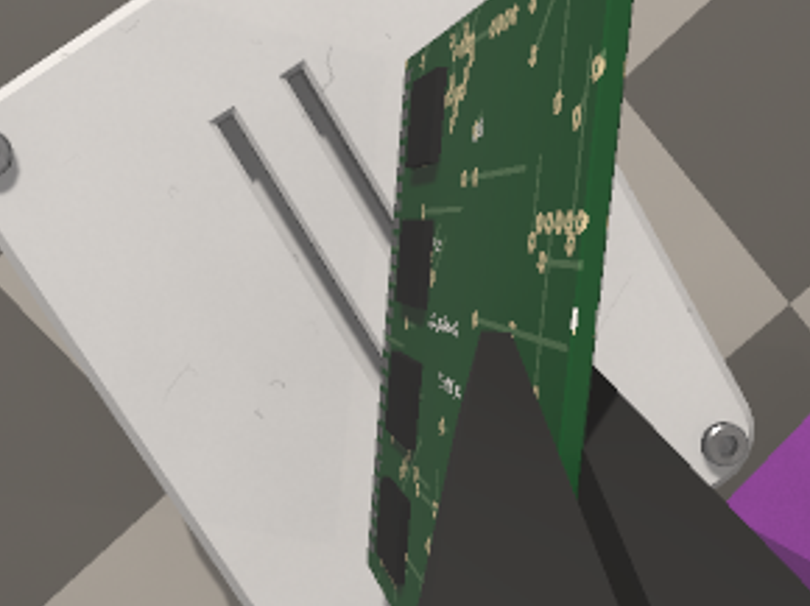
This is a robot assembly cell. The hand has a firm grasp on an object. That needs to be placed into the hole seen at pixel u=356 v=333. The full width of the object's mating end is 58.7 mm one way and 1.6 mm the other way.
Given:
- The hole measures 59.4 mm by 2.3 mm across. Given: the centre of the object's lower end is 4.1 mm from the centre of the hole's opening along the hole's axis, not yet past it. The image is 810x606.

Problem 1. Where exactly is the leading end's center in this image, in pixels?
(391, 322)

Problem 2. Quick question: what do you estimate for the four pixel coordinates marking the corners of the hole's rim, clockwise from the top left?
(217, 126), (233, 115), (485, 524), (469, 533)

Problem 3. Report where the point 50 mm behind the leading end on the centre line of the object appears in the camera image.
(519, 380)

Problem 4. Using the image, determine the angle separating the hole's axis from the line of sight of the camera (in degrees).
10 degrees

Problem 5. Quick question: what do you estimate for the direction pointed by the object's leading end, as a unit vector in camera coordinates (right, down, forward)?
[-0.08, -0.18, 0.98]

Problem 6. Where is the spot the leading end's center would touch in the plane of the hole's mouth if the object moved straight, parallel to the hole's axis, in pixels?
(386, 318)

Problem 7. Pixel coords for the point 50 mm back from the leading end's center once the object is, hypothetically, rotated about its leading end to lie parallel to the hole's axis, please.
(490, 398)

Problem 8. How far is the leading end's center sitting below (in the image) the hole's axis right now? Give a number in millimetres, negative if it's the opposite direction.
-1.8

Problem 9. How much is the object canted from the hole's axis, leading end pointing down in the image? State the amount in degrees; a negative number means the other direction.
1

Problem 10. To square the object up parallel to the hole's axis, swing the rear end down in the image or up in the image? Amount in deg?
Down, 1 degree

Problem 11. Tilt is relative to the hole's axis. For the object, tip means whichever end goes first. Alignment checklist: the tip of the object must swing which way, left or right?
right

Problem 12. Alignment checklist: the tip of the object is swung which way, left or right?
left

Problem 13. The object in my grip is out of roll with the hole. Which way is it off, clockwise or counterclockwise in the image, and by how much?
Clockwise, by 36°.
